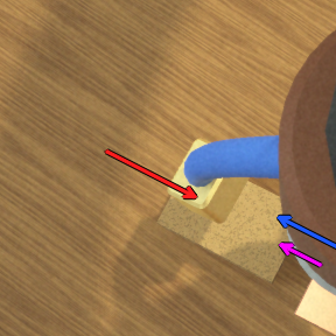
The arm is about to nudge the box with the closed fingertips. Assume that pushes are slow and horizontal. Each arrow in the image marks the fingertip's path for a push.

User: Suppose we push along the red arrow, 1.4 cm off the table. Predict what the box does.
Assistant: It slides along with almost no turn.
